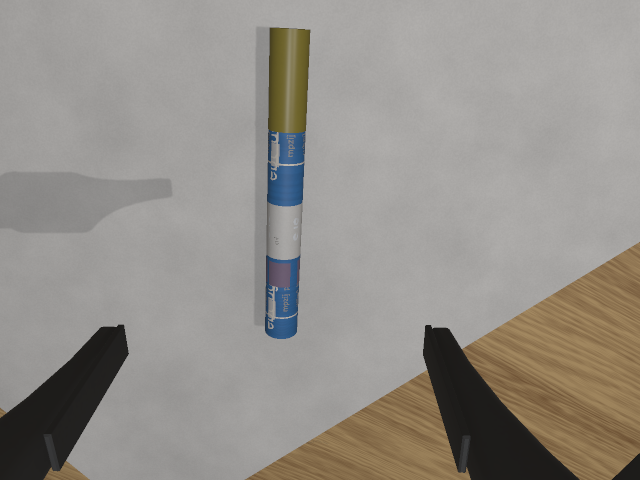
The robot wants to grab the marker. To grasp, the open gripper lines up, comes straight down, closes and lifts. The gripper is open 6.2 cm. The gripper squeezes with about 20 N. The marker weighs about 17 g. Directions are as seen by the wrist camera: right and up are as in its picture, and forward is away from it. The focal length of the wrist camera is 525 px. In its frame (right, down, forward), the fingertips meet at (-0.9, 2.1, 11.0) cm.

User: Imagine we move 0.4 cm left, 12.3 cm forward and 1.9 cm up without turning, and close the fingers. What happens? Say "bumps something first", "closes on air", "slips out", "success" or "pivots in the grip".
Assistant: closes on air

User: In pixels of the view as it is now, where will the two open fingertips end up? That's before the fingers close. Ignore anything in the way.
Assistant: (220, 244) and (360, 244)

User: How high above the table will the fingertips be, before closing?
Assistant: 1.9 cm

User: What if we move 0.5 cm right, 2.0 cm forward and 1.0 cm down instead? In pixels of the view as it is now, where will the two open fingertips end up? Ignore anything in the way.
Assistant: (178, 365) and (429, 365)

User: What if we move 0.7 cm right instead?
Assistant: (161, 338) and (458, 339)

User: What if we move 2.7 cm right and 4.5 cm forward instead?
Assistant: (273, 310) and (484, 310)

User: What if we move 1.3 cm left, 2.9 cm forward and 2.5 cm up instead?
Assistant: (119, 224) and (353, 224)

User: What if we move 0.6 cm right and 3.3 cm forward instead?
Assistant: (192, 316) and (421, 316)

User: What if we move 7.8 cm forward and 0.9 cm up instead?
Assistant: (207, 271) and (380, 271)

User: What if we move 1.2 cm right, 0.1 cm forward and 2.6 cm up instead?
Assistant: (184, 215) and (479, 215)
